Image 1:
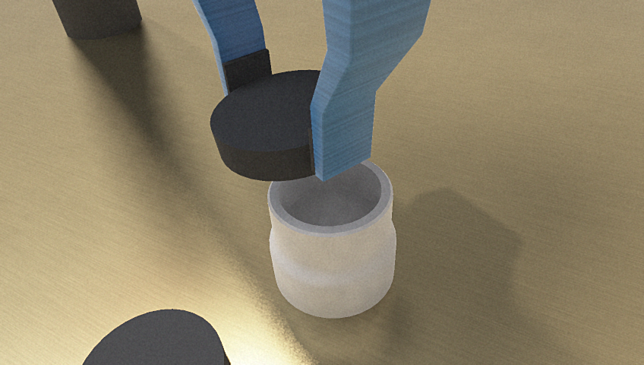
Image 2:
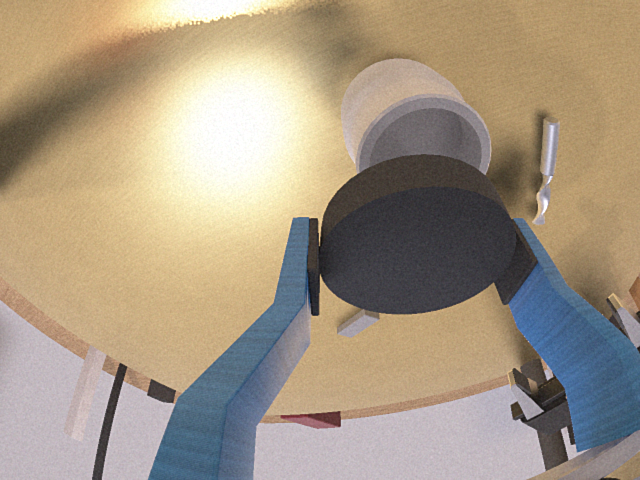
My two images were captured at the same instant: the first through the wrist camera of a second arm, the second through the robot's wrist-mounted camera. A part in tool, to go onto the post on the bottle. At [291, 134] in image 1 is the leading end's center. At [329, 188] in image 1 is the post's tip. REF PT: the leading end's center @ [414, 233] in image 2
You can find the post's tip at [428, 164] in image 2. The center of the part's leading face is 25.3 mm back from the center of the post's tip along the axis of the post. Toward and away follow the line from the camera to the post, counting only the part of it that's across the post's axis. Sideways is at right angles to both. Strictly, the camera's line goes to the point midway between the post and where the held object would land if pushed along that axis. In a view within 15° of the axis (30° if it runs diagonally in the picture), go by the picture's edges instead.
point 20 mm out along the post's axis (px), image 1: [327, 148]
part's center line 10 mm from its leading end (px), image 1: [286, 111]
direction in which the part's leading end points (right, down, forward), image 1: [0.14, 0.76, 0.63]
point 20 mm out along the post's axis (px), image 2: [446, 198]
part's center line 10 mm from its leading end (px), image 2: [418, 260]
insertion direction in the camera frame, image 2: [0.01, -0.71, 0.71]
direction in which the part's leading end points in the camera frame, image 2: [0.07, -0.75, 0.66]
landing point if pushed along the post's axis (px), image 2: [397, 184]
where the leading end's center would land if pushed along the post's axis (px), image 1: [297, 185]

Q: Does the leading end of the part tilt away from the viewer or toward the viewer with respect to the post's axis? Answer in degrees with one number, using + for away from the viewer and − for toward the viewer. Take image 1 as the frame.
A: -1

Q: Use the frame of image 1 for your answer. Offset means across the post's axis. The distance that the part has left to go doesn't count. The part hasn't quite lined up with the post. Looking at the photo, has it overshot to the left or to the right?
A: It has overshot to the left.

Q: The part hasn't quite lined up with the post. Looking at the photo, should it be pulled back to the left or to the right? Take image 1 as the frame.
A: It should be pulled back to the right.

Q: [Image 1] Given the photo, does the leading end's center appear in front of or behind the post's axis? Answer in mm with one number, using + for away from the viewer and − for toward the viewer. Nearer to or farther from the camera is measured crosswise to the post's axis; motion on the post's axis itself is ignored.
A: 3.6

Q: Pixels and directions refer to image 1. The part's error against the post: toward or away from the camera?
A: Away
